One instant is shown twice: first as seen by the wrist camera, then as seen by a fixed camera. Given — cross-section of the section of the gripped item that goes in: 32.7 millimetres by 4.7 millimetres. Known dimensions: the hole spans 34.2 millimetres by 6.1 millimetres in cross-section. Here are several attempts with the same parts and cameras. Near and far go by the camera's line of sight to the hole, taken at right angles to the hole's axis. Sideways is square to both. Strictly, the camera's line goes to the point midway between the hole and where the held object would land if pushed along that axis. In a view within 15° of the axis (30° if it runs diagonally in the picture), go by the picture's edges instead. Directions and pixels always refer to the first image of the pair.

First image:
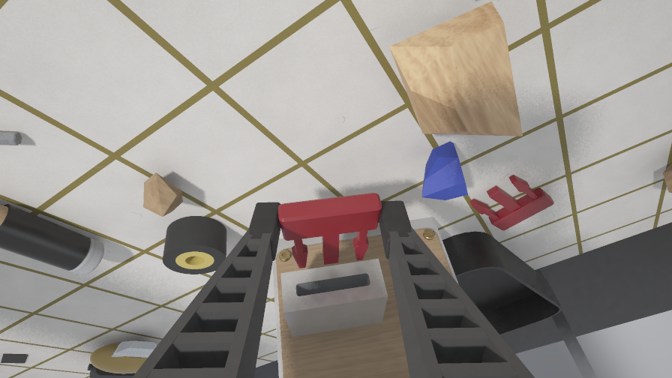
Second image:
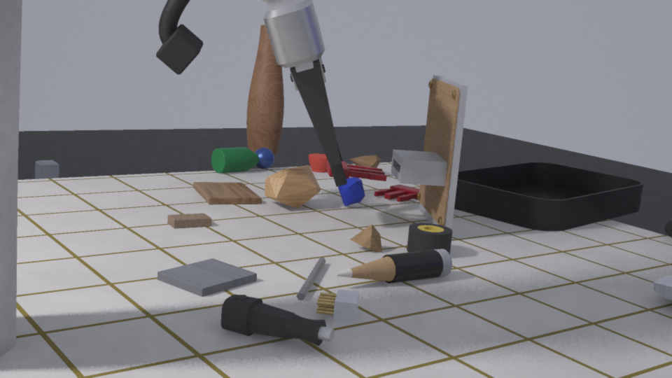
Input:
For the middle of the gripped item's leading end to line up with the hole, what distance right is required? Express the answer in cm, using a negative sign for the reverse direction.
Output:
0.03
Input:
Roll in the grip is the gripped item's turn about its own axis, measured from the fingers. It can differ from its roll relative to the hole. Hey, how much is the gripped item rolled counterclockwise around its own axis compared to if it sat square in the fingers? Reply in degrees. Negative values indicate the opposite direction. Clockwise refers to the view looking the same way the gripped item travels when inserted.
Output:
7
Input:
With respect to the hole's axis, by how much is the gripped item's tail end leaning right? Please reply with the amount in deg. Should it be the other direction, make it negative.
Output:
1
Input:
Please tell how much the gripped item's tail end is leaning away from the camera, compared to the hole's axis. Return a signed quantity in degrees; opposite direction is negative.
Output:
-3
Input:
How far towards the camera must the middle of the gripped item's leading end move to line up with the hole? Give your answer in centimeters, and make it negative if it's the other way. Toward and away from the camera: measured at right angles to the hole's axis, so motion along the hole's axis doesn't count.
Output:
0.81
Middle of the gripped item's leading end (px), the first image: (330, 259)

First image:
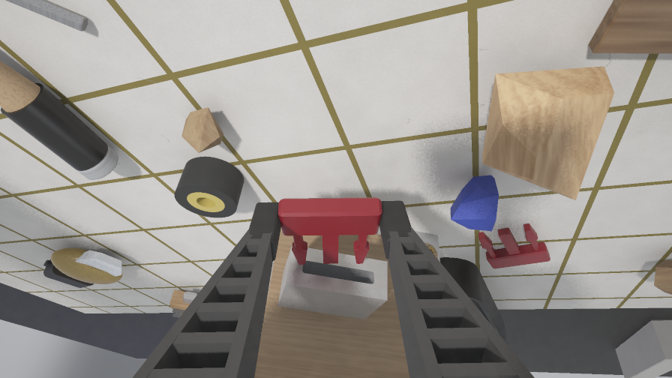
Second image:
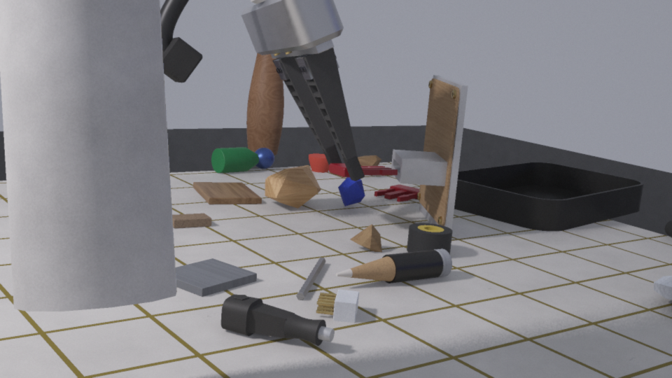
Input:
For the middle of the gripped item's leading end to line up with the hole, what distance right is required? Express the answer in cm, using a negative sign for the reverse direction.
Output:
0.64
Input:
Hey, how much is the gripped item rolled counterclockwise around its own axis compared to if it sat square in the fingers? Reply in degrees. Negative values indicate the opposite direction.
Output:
0
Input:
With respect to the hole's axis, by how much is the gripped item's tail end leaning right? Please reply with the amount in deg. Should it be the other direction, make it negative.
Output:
-12
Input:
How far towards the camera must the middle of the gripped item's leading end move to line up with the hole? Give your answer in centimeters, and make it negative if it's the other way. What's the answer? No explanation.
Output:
0.06
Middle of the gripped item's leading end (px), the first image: (330, 259)

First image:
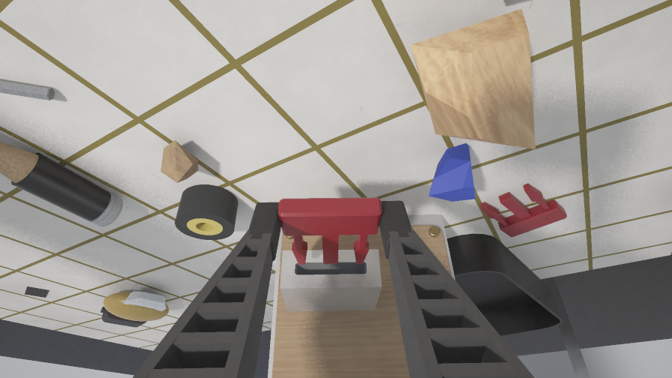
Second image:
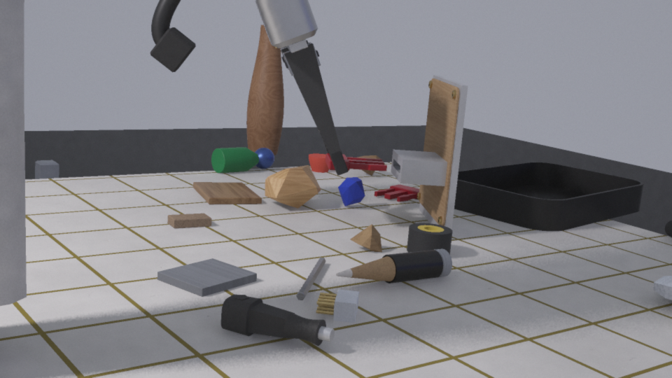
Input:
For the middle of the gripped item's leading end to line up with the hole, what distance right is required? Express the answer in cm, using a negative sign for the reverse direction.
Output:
0.00
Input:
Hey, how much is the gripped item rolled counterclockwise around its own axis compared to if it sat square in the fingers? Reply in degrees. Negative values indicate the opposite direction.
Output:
0
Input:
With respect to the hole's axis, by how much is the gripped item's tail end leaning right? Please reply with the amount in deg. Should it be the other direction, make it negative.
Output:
0
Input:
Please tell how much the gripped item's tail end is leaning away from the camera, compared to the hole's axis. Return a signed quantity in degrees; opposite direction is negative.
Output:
0
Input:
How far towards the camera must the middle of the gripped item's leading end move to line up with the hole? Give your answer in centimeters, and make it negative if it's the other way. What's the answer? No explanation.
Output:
0.00
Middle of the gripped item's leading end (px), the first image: (330, 259)
